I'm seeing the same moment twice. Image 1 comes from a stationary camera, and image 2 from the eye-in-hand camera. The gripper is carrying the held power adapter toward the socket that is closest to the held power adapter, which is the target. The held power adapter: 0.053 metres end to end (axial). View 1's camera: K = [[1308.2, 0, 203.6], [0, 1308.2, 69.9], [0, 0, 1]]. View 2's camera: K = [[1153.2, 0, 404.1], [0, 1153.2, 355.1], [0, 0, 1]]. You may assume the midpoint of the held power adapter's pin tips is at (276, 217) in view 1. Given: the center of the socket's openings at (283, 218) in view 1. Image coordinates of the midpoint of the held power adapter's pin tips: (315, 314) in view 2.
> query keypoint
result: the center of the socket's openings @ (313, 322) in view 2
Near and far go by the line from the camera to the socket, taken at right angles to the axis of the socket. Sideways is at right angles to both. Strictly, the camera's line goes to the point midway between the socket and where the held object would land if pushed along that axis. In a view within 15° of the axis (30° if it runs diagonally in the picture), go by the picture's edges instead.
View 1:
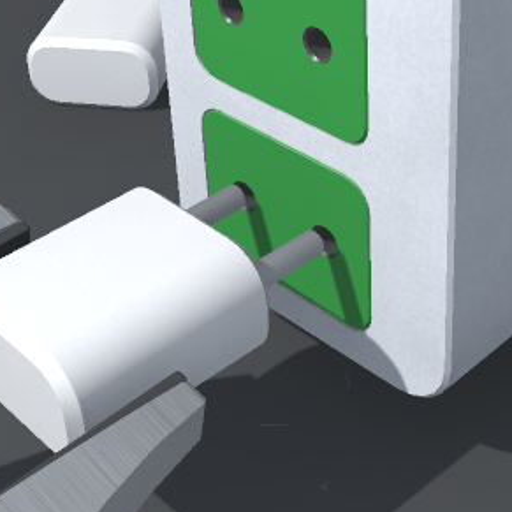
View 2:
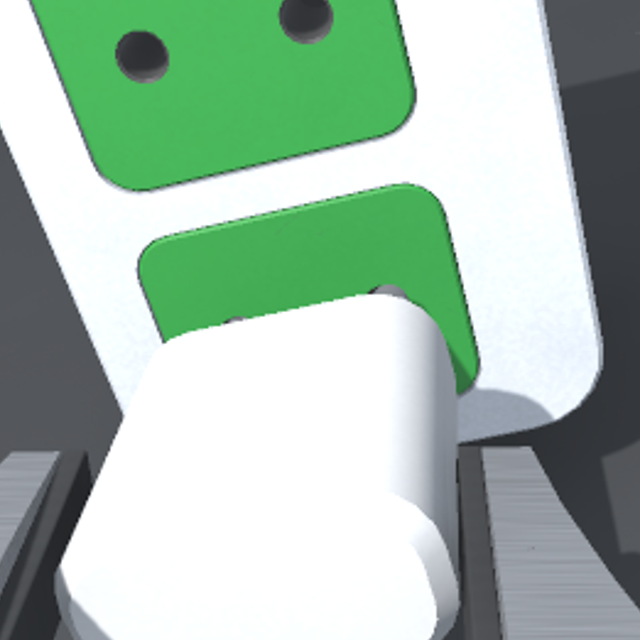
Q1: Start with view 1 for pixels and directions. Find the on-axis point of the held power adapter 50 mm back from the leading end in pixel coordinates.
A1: (25, 363)
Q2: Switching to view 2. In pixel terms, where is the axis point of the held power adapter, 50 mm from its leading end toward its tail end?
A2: (258, 587)
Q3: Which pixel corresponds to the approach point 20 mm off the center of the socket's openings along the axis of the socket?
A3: (302, 406)
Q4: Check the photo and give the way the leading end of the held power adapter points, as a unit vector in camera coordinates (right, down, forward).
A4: [0.03, -0.50, 0.86]
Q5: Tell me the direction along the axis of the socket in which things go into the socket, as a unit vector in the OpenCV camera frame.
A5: [-0.01, -0.50, 0.87]
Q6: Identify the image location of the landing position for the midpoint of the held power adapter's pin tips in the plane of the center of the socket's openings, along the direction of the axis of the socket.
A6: (316, 305)
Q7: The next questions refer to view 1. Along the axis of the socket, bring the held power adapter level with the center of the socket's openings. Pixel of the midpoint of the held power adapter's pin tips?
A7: (287, 210)
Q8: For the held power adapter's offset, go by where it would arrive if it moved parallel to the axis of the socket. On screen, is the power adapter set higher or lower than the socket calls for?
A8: higher
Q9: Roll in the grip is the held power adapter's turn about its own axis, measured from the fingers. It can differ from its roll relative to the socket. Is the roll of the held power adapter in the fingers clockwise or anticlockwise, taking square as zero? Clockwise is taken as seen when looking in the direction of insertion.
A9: Anticlockwise
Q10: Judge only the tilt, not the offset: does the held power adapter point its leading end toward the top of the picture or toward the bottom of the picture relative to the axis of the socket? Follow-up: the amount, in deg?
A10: Down, 2°
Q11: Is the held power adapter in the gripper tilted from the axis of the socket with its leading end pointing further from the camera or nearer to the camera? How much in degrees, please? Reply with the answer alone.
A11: Nearer, 1°
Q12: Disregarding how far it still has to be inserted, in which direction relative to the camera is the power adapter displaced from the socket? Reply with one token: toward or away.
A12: toward
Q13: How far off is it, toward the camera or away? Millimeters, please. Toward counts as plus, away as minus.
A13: +2 mm
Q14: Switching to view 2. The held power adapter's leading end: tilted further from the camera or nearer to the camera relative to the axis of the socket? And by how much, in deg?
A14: Nearer, 1°
